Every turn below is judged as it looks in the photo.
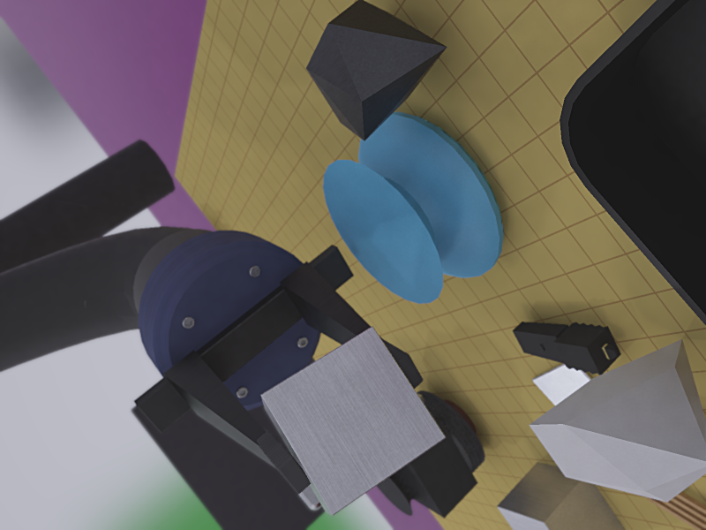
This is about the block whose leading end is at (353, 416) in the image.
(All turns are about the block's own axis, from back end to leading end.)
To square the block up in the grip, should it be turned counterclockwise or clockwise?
counterclockwise

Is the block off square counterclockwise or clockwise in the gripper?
clockwise
